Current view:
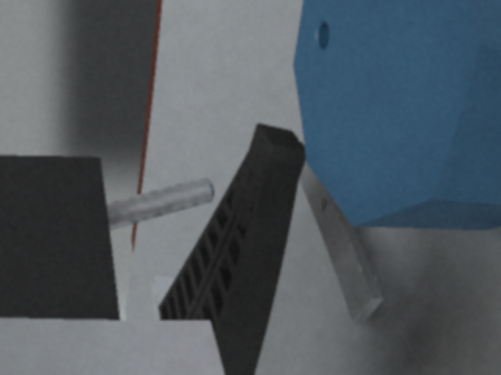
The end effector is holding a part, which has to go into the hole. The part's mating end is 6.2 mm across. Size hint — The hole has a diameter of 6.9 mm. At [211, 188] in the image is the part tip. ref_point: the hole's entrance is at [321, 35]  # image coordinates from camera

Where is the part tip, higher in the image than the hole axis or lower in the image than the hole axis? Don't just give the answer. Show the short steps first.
Tip at [211, 188], hole at [321, 35]
Gap along the axis ≈ 29.4 mm
Pushed straight in, it lands at [320, 191]
Its miss has a component of 156.8 px down in the image
Scale that way ≈ 3.99 px/mm
Offset = 156.8 / 3.99 = 39.3 mm
Answer: lower
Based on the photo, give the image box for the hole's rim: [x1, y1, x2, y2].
[315, 22, 328, 49]
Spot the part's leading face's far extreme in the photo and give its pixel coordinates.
[209, 186]
